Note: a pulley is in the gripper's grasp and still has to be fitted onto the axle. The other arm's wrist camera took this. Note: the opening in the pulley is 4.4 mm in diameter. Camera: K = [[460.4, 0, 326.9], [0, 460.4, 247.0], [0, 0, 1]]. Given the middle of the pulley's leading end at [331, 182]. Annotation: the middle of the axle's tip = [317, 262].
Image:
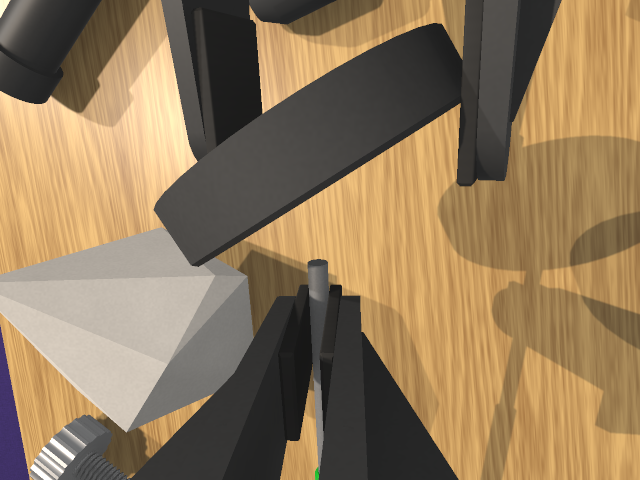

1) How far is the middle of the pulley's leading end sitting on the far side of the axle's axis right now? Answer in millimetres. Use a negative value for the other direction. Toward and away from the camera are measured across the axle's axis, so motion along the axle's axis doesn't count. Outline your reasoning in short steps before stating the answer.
Leading end at [331, 182], axle at [317, 262]
Gap along the axis ≈ 14.7 mm
Pushed straight on, it lands at [334, 263]
Its miss has a component of 1.9 px closer to the camera
Scale that way ≈ 1.86 px/mm
Offset = 1.9 / 1.86 = 1.0 mm
Answer: -1.0
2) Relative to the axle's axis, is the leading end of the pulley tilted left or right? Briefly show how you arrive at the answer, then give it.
Leading end at [331, 182]
10 mm back along its center line: [300, 131]
If it were straight, that would be at [329, 122]
The difference has a component of 29.7 px left
At about 6.02 px/mm, that's 29.7 / 6.02 = 4.9 mm
Its tail end leans asin(4.9 / 10) = 29° that way, so its leading end points right
Answer: Right
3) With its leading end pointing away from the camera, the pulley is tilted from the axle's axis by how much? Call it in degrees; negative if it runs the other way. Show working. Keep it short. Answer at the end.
If it were straight, the pulley would be seen about 80° from end-on
It's seen about 90° from end-on
Its tail end leans 90 - 80 = 10° farther from the camera, so its leading end points closer to the camera
Answer: -10
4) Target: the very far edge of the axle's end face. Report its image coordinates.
[317, 259]
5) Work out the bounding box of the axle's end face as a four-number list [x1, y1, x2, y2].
[307, 259, 327, 266]
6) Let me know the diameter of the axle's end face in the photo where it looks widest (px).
20
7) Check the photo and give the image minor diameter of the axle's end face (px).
7
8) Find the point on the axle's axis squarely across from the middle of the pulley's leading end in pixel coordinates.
[313, 182]
